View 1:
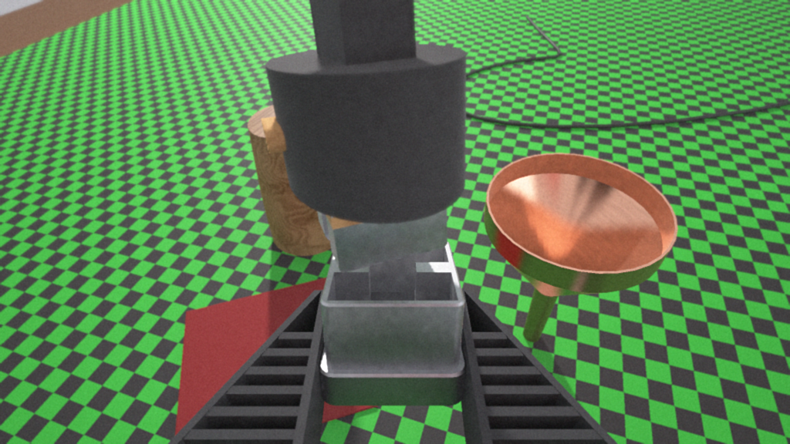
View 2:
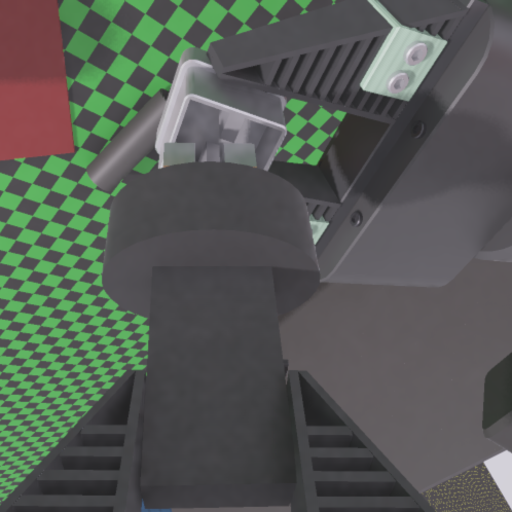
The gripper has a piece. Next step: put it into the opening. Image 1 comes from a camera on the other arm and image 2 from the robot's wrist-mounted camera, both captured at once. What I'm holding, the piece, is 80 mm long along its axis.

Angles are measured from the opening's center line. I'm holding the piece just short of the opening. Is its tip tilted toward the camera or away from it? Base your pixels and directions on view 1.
Away from the camera.

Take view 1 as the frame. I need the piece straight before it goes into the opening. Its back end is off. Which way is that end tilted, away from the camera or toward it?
Toward the camera.

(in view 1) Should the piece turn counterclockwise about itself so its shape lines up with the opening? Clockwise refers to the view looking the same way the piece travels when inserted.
No

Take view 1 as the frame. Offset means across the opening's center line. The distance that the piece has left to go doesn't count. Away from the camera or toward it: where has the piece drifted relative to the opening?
Away from it

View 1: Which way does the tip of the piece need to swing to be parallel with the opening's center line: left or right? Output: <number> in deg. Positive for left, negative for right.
4
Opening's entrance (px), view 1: [392, 267]
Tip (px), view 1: [379, 236]
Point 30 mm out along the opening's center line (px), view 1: [392, 122]
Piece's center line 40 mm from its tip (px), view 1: [357, 23]
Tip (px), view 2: [208, 176]
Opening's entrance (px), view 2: [219, 156]
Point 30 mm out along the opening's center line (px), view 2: [221, 231]
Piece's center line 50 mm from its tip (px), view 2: [213, 341]
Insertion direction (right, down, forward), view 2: [-0.01, -0.73, 0.69]
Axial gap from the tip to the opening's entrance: 6.2 mm
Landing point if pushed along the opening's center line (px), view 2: [208, 163]
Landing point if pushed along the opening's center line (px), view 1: [379, 262]

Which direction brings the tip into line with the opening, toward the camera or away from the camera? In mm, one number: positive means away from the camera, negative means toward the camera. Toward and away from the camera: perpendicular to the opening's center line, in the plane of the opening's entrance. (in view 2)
-1.9

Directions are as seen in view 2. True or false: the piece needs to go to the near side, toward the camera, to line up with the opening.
True

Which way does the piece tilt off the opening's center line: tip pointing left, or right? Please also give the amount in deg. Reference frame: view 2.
Left, 1°

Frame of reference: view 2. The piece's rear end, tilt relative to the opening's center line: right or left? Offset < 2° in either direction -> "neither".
neither
